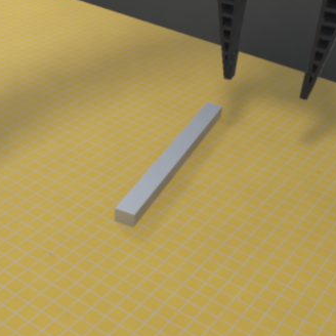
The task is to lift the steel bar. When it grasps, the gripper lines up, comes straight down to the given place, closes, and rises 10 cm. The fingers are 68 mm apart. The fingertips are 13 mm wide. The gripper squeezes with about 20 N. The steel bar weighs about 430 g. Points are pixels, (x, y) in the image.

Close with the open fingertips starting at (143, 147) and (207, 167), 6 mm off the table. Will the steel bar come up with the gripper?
Yes
